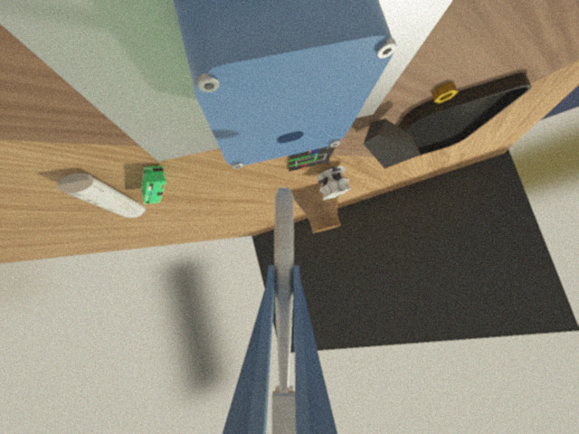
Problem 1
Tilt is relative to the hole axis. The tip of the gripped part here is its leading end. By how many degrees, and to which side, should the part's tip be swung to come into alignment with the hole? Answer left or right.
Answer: 15 degrees, left
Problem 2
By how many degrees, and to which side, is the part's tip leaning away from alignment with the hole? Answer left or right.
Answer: 15 degrees, right
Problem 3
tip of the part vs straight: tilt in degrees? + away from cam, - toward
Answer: -3°
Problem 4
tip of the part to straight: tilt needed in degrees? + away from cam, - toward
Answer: +3°
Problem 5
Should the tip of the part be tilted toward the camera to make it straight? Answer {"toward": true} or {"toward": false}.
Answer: {"toward": false}
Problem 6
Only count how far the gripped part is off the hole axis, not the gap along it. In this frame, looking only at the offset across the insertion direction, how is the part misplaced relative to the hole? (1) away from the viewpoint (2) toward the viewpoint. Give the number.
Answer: 2
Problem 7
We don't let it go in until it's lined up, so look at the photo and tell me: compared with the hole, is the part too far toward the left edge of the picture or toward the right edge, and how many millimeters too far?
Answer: Toward the left edge, 9.9 mm
